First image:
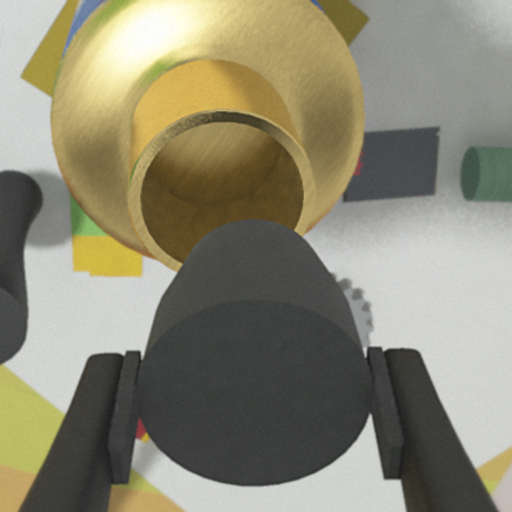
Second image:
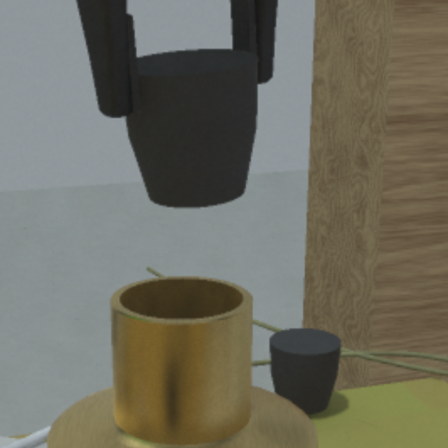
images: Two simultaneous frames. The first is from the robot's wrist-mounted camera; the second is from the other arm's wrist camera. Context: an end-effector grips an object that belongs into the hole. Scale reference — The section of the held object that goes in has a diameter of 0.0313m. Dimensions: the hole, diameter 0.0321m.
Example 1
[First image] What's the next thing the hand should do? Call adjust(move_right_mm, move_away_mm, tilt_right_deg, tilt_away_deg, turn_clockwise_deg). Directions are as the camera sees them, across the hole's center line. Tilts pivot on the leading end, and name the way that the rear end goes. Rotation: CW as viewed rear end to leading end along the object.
adjust(-2.6, -3.1, 6, 0, 0)
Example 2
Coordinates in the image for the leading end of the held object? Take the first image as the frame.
(252,282)
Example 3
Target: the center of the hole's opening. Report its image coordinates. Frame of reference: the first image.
(222,200)
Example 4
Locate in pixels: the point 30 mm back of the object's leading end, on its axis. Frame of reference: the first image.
(254,390)
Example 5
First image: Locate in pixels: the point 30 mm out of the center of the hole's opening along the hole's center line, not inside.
(236,276)
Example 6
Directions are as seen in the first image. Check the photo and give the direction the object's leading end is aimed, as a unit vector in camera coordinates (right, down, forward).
[-0.01, -0.53, 0.85]
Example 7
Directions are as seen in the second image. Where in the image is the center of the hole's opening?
(181,297)
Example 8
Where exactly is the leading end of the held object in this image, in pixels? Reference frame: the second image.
(196,192)
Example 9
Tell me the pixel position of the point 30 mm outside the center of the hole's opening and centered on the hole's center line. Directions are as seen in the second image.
(180,183)
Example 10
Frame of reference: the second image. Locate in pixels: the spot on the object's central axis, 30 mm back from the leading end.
(188,70)
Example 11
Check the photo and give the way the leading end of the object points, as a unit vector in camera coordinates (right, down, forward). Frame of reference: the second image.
[0.07, 0.91, 0.42]
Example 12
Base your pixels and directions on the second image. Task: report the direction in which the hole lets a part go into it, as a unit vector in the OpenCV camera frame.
[0.01, 0.93, 0.36]
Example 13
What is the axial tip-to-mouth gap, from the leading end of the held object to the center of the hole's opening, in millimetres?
27.7 mm
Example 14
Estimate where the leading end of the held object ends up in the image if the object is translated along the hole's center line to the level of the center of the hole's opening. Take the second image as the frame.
(197,298)
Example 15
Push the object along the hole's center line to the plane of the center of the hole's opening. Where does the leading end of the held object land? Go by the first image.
(238,212)
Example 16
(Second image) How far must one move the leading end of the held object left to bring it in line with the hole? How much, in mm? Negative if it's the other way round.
4.0
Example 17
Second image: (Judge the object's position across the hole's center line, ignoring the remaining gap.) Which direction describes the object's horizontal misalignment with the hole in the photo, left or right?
Right
